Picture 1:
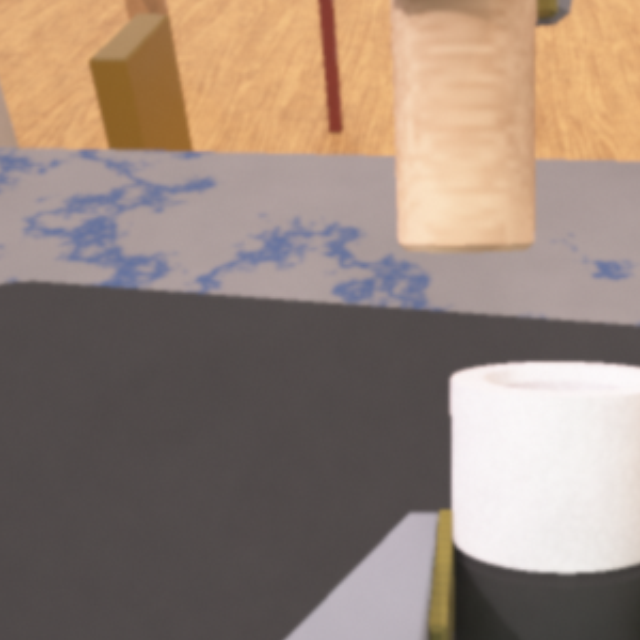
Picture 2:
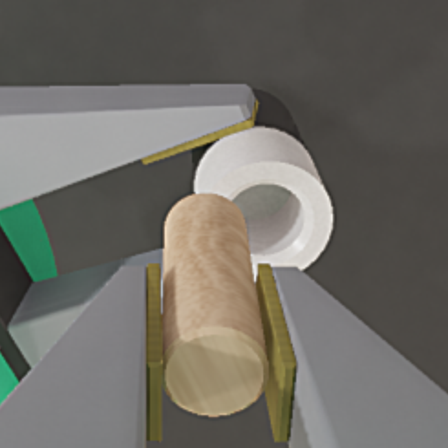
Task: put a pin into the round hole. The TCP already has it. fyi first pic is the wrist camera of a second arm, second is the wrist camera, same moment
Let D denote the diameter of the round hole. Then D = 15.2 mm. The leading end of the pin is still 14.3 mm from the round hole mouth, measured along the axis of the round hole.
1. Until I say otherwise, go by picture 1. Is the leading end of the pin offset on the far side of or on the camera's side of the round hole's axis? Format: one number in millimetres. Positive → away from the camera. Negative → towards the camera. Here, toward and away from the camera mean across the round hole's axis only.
-8.9
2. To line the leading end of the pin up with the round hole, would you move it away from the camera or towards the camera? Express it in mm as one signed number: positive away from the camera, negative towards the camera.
+8.9
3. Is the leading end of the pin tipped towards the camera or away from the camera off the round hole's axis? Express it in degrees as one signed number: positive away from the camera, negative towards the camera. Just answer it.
+1.1
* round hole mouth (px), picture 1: x=561, y=377
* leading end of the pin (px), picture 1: x=466, y=249
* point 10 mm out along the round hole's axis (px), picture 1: x=563, y=288
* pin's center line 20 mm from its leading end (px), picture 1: x=463, y=32
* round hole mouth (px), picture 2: x=265, y=223
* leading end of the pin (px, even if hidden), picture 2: x=205, y=228
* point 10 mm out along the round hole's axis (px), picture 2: x=271, y=248
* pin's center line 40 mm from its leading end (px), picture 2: x=213, y=366
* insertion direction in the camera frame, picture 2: [0.03, -0.46, 0.89]
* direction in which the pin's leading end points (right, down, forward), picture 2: [0.05, -0.46, 0.88]
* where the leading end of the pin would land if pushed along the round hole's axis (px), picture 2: x=201, y=194
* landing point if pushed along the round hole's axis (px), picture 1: x=467, y=390
